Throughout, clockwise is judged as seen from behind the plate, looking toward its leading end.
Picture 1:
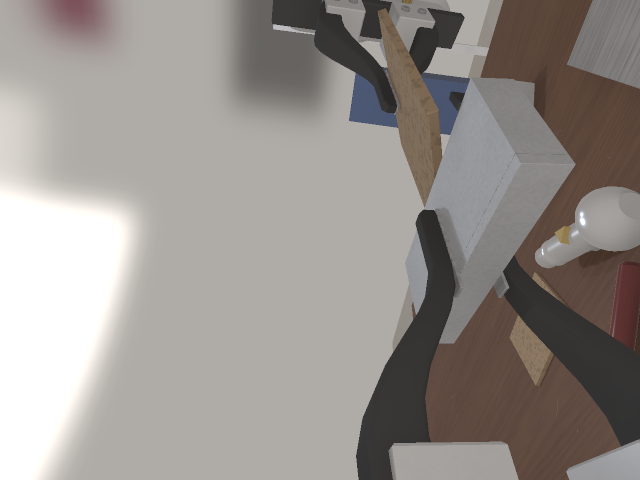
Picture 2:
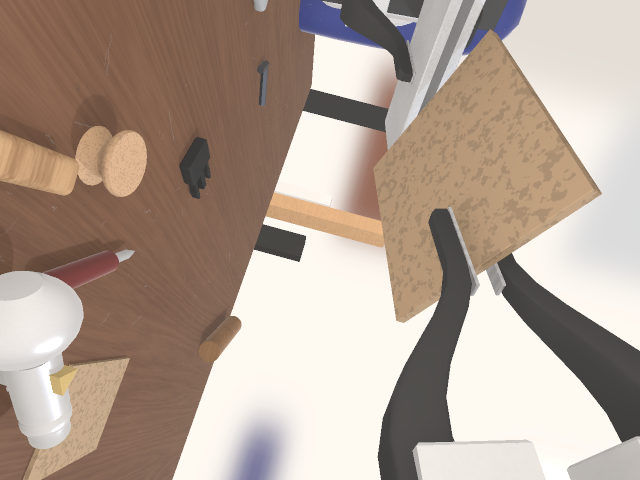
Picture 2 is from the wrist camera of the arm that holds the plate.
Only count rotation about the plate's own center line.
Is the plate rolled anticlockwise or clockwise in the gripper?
Clockwise

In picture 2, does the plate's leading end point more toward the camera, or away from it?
Away

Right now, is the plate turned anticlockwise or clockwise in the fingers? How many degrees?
27° clockwise
